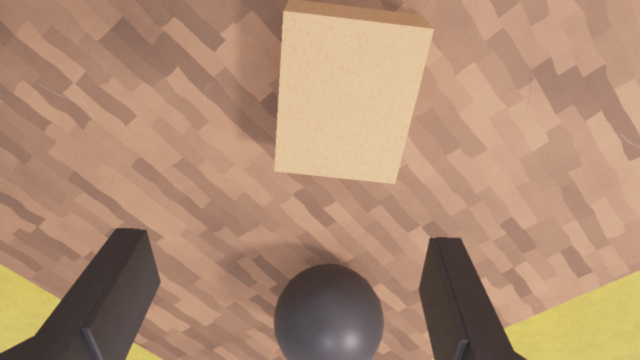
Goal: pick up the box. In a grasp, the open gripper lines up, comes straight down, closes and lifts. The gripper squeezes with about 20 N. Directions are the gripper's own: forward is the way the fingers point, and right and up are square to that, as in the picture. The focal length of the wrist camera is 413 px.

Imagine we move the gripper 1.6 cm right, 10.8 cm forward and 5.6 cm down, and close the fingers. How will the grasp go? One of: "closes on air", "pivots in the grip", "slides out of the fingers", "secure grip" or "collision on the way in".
closes on air

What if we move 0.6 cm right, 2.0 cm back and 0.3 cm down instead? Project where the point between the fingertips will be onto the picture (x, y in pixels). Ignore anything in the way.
(306, 326)

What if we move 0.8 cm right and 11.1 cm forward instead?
(323, 109)

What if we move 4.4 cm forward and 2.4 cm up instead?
(297, 123)

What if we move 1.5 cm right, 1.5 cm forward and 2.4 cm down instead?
(335, 281)
